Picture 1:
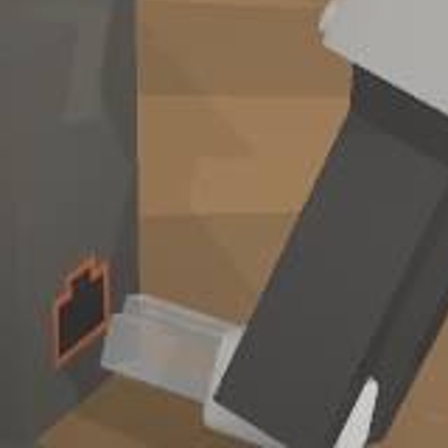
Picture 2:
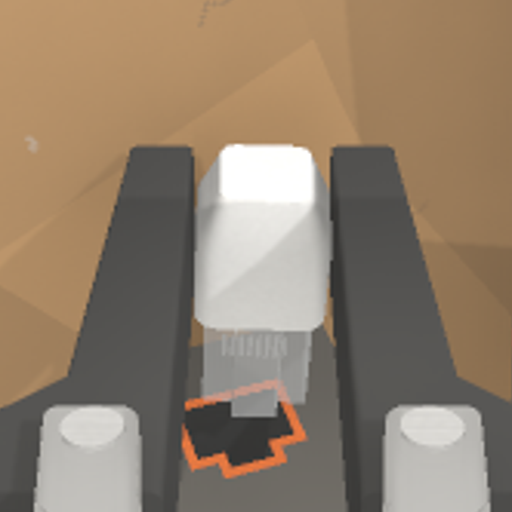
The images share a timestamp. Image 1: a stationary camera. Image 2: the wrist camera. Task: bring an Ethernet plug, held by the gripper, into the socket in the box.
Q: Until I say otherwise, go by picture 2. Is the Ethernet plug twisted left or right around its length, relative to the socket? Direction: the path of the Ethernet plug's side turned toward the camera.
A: Left
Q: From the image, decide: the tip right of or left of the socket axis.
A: Right
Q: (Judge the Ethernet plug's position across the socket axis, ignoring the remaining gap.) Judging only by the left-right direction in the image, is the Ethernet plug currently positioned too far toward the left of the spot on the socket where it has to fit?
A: No
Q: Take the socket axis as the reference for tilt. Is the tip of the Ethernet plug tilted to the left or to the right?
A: The tip is tilted to the right.
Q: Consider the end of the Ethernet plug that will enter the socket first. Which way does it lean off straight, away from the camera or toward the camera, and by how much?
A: Toward the camera, 4°
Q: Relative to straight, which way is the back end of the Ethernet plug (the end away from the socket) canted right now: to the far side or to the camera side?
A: Far side
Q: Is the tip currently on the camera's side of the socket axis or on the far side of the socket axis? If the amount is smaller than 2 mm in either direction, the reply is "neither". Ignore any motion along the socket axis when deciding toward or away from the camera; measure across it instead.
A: neither
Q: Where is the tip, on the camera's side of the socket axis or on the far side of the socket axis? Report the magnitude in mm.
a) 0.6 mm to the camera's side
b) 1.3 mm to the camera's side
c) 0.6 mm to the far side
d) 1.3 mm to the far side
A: d
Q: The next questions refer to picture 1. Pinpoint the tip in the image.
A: x=124, y=336
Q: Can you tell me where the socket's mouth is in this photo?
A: x=81, y=314
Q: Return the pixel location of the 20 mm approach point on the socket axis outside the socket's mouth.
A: x=222, y=350
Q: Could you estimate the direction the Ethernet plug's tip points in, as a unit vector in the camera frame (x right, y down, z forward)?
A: [-0.82, -0.19, 0.54]
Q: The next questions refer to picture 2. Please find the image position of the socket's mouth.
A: x=236, y=422
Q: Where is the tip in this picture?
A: x=253, y=380
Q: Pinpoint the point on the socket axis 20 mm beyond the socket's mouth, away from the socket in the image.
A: x=248, y=318
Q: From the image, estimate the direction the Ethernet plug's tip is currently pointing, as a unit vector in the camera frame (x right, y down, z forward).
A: [-0.04, 0.73, 0.68]
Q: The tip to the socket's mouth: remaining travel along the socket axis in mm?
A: 7.1 mm
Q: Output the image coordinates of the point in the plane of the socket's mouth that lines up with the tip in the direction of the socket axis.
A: x=249, y=415
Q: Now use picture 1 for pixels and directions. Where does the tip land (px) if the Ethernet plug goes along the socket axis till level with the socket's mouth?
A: x=74, y=323
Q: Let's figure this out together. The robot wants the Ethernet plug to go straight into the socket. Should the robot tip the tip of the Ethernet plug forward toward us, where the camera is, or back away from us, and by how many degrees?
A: Back away from us, 2 degrees.
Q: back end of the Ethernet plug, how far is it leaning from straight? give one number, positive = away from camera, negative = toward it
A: +2°
